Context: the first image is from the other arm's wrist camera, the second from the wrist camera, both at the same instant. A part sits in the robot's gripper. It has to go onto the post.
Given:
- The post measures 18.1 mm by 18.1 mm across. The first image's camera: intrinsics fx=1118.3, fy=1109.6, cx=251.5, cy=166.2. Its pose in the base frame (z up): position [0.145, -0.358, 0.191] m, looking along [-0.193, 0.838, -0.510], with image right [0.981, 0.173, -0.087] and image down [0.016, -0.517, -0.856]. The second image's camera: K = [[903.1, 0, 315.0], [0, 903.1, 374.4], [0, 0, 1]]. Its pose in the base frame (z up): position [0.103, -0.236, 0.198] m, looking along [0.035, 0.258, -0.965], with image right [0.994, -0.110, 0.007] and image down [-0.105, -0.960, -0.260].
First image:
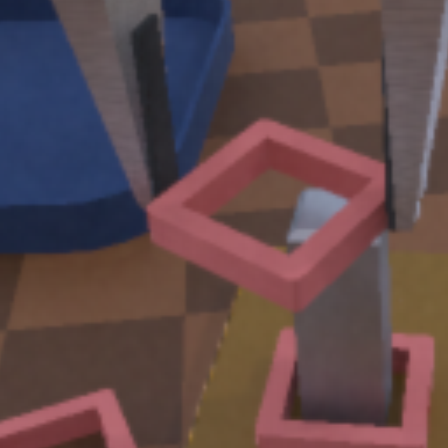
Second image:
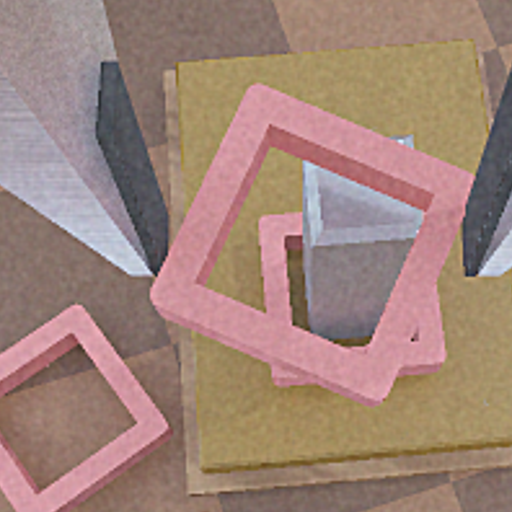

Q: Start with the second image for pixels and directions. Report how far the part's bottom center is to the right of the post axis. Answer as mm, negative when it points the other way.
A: -6.7
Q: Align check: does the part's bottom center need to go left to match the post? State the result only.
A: No
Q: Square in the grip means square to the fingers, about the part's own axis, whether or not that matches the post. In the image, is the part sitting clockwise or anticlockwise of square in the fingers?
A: clockwise
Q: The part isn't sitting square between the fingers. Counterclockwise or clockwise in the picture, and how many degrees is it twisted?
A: Clockwise, 24°
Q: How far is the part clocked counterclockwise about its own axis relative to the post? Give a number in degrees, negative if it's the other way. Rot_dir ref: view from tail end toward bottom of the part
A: -29
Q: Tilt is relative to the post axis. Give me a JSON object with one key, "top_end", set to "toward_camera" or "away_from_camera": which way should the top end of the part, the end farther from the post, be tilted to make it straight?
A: {"top_end": "away_from_camera"}
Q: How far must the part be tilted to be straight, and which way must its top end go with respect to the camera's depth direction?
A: 6 degrees, top end away from the camera
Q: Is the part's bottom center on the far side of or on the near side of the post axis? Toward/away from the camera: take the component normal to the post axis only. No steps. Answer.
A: Near side
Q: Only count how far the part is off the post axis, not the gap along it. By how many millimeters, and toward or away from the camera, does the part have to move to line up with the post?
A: 14.6 mm away from the camera.
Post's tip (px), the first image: (337,209)
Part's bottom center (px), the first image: (280,223)
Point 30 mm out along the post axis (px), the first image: (330,76)
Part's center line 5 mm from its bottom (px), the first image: (278,203)
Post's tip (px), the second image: (363,184)
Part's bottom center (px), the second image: (314,254)
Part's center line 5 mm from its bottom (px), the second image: (315,243)
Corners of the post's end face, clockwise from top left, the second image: (313,147), (403,139), (414,222), (322,230)
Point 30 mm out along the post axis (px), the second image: (377,74)
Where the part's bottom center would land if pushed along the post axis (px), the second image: (314,266)
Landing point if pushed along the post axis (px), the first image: (282,245)
